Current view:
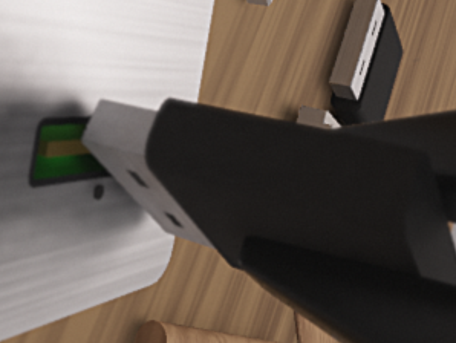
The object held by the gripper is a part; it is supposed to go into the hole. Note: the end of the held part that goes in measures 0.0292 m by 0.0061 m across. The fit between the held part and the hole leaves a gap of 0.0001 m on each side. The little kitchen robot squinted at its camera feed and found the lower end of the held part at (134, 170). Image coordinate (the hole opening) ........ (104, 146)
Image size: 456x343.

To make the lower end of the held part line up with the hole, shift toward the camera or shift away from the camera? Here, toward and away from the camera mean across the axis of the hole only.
toward
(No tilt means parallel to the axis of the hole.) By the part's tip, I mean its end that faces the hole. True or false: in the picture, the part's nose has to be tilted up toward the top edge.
True
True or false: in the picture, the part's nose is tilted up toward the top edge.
False
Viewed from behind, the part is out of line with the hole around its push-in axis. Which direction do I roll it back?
Counterclockwise
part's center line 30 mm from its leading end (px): (376, 238)
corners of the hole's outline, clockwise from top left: (41, 126), (162, 120), (155, 163), (32, 179)
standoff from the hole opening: 2.3 mm
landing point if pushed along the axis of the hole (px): (119, 165)
